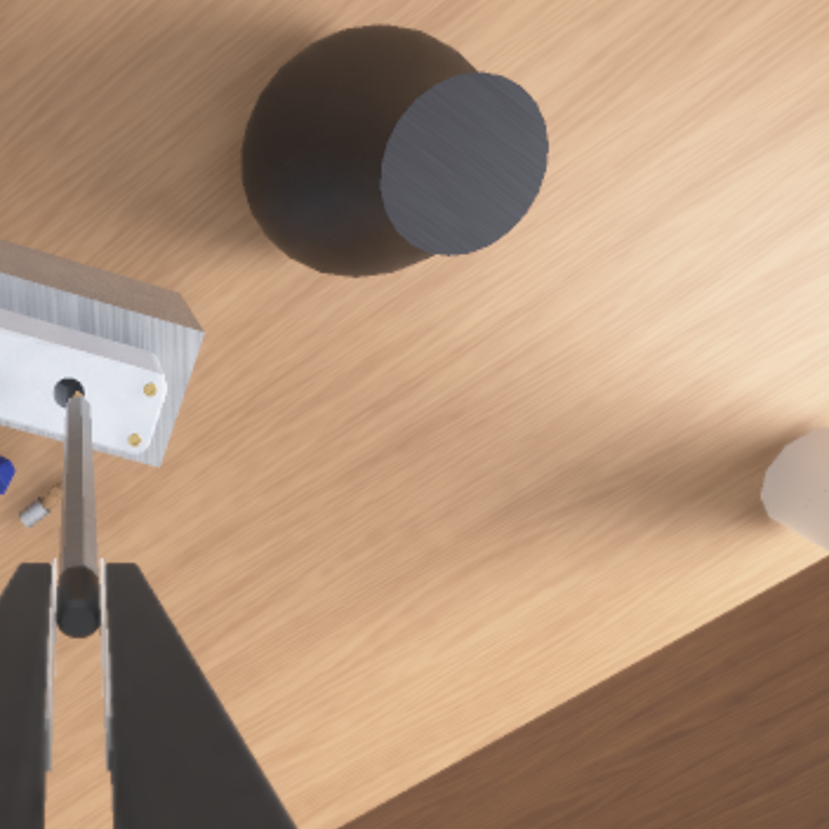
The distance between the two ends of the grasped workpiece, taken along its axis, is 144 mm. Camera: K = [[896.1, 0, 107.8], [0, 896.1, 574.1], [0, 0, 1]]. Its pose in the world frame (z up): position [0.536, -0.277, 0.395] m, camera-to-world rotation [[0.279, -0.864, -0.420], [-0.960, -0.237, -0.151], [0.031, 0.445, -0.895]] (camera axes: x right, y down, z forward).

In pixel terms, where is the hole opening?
(68, 393)

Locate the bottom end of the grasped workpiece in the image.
(78, 391)

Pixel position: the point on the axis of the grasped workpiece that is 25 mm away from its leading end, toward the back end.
(78, 415)

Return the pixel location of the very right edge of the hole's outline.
(84, 393)

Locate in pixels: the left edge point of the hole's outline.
(53, 393)

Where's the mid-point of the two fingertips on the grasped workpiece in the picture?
(78, 582)

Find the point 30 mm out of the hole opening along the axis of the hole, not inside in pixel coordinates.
(68, 421)

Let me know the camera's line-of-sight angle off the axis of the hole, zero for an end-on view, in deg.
15

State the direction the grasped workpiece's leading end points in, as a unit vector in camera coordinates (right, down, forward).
[-0.03, -0.45, 0.89]

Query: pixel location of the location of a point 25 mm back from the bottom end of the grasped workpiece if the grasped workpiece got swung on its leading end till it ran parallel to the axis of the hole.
(78, 415)

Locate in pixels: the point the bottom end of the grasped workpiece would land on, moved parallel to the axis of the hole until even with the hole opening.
(78, 384)

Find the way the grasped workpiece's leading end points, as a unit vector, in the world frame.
[0.00, 0.00, -1.00]

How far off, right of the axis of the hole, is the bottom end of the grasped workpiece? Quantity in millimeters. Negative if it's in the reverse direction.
3

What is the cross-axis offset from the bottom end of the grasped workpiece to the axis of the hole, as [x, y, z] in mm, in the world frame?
[-3.6, 2.0, 0.0]

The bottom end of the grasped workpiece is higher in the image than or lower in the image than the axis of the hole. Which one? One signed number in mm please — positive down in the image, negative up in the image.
-3

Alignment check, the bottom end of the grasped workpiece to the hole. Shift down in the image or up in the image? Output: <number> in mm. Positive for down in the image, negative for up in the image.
3

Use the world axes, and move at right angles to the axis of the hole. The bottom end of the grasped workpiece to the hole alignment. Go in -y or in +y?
+y
